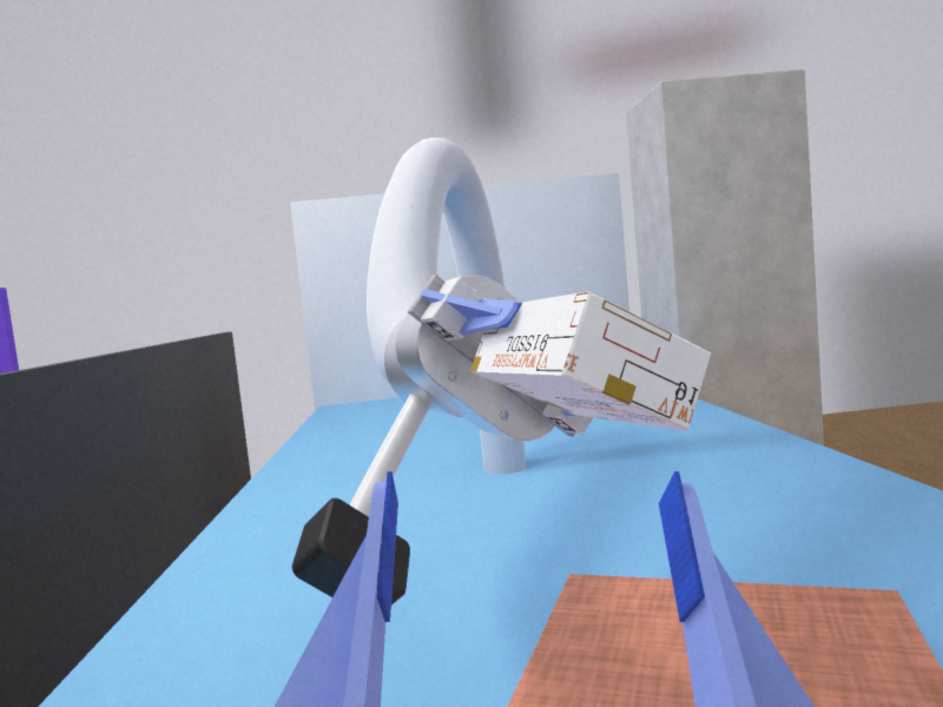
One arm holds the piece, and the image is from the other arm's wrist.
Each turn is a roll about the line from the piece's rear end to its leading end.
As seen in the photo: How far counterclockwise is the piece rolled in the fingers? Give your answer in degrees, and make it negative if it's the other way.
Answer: 14
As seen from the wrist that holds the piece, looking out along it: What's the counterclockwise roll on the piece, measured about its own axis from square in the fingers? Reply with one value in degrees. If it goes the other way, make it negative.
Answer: -14
